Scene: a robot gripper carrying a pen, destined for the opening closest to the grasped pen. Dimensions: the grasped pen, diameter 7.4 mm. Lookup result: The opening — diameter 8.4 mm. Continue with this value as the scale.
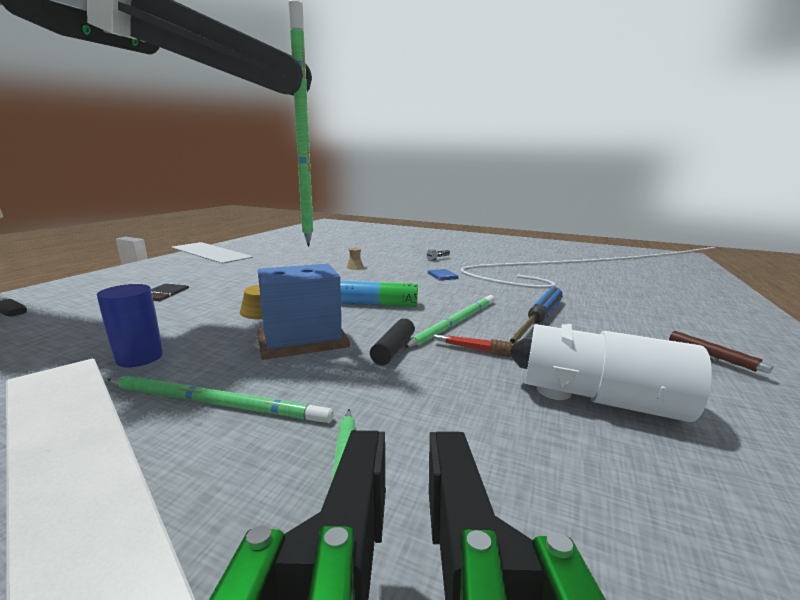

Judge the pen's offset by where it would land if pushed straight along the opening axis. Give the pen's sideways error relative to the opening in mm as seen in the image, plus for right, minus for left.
+2 mm
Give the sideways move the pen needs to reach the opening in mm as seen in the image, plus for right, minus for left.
-2 mm
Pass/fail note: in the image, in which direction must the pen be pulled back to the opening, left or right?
Left
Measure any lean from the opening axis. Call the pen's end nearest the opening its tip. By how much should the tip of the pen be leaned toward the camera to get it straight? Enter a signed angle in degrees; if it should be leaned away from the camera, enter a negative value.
4°
